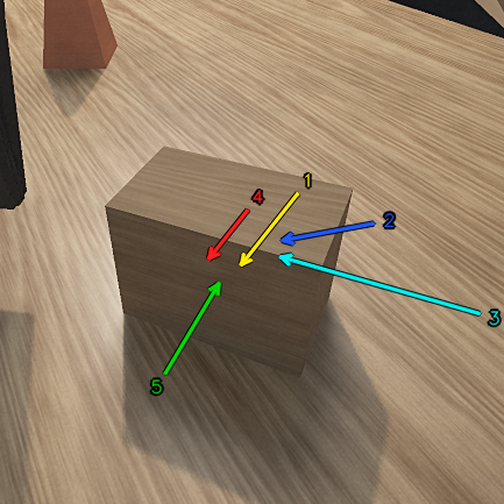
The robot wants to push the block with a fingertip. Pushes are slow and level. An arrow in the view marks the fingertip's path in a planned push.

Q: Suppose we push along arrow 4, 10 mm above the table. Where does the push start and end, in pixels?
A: From (247, 210) to (209, 258)

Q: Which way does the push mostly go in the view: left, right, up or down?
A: down

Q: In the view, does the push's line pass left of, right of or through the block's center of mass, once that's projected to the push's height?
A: Left of it

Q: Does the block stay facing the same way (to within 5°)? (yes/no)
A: no
